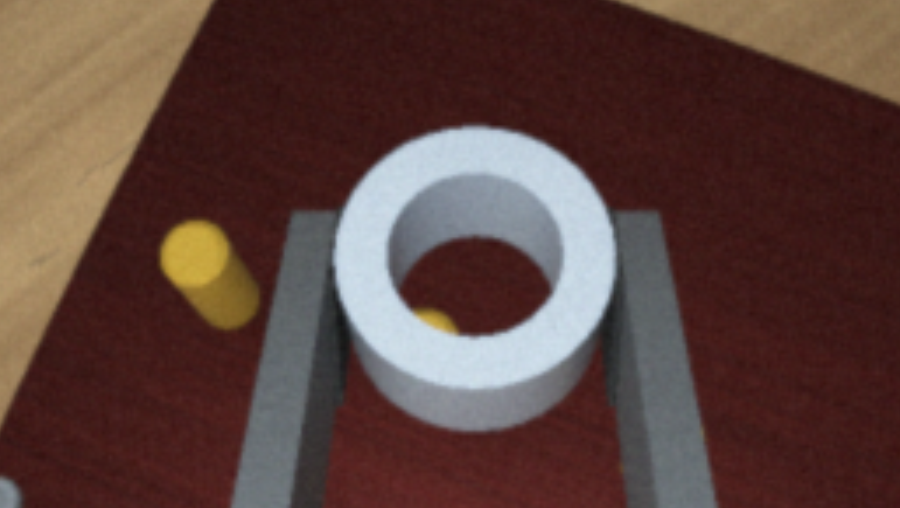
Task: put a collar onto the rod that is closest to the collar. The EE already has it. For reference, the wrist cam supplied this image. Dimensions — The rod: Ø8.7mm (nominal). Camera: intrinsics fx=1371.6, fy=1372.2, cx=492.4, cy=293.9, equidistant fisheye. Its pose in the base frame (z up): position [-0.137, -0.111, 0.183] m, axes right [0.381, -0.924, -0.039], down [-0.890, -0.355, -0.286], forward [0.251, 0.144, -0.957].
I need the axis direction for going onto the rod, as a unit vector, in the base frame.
[0.00, 0.00, -1.00]
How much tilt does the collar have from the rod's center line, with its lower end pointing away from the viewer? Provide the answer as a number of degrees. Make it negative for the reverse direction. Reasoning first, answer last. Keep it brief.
If it were straight, the collar would be seen about 16° from end-on
It's seen about 20° from end-on
Its rear end leans 20 - 16 = 4° away from the viewer, so its lower end points toward the viewer
So: -4
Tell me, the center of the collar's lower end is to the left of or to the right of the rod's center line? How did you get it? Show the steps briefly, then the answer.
Lower end at (475,309), rod at (422,342)
Gap along the axis ≈ 8.5 mm
Pushed straight on, it lands at (479,329)
Its miss has a component of 58.6 px to the right
Scale that way ≈ 8.43 px/mm
Offset = 58.6 / 8.43 = 7.0 mm
So: right
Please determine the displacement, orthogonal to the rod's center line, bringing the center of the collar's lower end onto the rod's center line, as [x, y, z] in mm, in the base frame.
[-4.0, 5.7, 0.0]
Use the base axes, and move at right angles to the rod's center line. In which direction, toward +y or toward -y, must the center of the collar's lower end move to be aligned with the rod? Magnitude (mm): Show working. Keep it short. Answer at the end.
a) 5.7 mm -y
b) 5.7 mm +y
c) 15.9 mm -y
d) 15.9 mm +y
Move to the right ≈ -7.0 mm, along [0.61, -0.80, 0.00]
Move away from the viewer ≈ 0.2 mm, along [0.80, 0.61, 0.00]
y: -7.0 × -0.8 + 0.2 × 0.61 = 5.7 mm
So: b
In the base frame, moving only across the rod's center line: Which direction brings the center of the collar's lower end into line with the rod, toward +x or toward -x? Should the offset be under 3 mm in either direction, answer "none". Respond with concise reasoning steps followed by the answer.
Move to the right ≈ -7.0 mm, along [0.61, -0.80, 0.00]
Move away from the viewer ≈ 0.2 mm, along [0.80, 0.61, 0.00]
x: -7.0 × 0.61 + 0.2 × 0.8 = -4.1 mm
So: -x
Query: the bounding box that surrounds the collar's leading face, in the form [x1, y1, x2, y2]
[349, 194, 601, 431]
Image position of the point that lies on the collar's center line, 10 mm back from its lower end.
(475,277)
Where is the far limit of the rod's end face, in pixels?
(415,316)
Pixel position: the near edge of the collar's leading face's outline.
(508,427)
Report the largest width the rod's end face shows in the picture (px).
56
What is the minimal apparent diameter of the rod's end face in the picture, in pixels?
54
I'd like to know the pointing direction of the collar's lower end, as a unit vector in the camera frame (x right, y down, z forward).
[-0.01, 0.35, 0.94]
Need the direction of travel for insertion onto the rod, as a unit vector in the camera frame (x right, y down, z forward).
[0.04, 0.29, 0.96]
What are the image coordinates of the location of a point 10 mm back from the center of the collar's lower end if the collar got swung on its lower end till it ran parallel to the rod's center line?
(470,282)
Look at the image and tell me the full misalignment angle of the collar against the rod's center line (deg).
5
